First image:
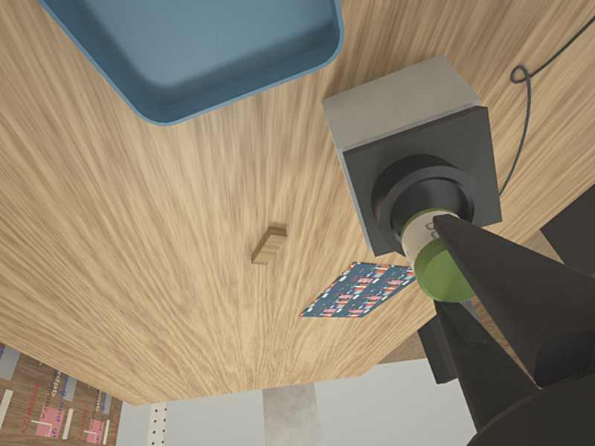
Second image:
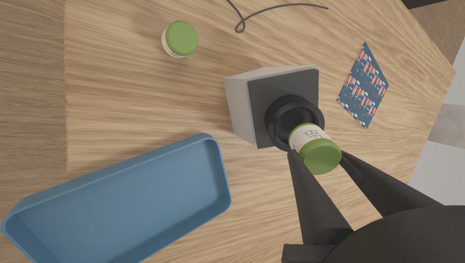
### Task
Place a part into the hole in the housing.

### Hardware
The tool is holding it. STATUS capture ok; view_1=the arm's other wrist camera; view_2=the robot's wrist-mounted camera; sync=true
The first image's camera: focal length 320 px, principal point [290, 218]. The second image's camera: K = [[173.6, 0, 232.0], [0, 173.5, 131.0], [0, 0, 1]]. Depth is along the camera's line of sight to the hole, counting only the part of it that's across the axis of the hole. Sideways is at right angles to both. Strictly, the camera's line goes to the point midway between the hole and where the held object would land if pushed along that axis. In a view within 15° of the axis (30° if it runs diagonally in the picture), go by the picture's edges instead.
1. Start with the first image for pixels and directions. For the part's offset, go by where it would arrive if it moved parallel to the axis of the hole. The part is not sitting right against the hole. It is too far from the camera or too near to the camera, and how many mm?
Too far from the camera, by 2.0 mm.
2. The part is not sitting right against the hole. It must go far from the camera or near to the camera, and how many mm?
Near to the camera, by 2.0 mm.
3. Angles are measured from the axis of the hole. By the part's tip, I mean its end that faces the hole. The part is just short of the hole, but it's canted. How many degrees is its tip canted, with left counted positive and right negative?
-2°
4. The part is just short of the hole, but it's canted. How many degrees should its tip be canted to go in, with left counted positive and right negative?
+2°
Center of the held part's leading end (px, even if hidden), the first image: [431, 234]
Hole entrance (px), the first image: [431, 216]
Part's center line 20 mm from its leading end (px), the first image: [444, 255]
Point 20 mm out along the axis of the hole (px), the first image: [446, 233]
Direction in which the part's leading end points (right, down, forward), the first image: [0.10, -0.41, 0.91]
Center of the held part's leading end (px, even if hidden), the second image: [304, 137]
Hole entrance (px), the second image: [296, 128]
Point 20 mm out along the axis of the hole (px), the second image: [303, 137]
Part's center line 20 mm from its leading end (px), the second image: [313, 149]
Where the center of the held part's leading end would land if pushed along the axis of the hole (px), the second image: [300, 132]
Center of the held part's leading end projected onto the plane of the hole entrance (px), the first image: [424, 225]
